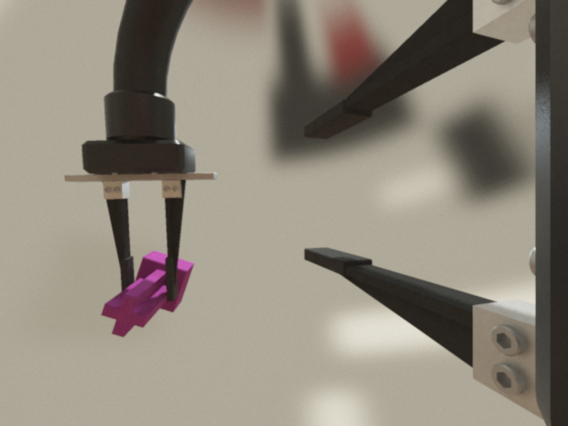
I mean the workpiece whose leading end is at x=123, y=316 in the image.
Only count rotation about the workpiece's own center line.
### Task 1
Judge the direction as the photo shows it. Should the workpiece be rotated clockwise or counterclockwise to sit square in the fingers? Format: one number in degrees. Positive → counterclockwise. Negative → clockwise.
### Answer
20
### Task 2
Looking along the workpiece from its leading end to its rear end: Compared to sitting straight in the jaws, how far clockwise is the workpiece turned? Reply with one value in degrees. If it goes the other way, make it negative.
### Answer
20
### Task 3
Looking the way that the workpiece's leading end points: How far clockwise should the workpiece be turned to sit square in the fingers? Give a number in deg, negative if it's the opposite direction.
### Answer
20
